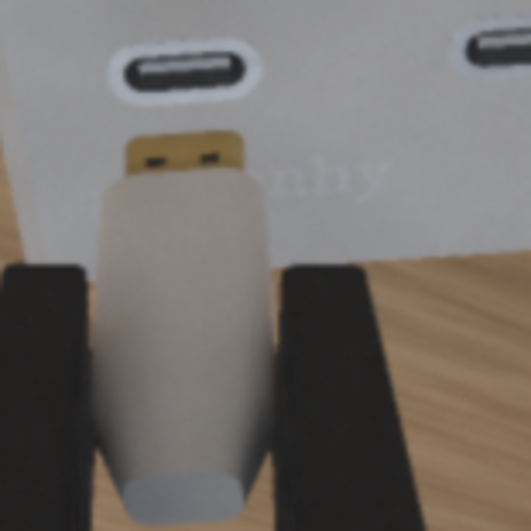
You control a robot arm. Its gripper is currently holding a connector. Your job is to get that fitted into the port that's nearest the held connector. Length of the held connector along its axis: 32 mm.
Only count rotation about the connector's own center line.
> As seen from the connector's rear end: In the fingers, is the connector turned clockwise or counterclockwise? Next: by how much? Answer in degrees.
6° counterclockwise

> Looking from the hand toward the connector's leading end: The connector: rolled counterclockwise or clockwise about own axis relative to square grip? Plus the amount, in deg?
6° counterclockwise

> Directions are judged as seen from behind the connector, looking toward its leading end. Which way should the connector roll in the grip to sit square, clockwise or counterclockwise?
clockwise

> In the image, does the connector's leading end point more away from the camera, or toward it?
away
